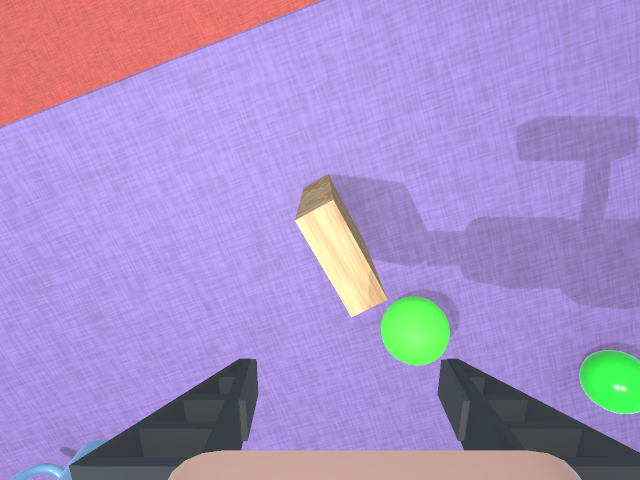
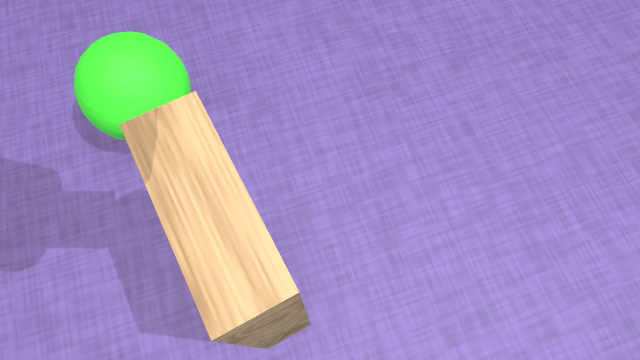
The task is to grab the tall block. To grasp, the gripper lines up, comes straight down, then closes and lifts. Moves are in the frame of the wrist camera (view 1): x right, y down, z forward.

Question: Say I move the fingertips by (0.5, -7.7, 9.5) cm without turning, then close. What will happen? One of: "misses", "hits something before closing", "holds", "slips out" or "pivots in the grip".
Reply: slips out

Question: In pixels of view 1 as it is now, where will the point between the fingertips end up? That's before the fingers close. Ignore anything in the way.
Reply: (344, 184)

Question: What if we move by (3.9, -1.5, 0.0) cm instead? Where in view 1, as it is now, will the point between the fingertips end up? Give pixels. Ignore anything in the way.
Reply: (466, 331)

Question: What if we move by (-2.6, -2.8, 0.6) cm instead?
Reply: (272, 289)

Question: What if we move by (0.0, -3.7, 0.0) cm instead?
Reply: (348, 264)

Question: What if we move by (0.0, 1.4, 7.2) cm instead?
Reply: (338, 354)

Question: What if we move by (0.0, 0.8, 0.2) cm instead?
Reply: (348, 399)

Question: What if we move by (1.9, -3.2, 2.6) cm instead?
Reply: (390, 273)

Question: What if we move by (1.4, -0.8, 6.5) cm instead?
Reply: (366, 314)
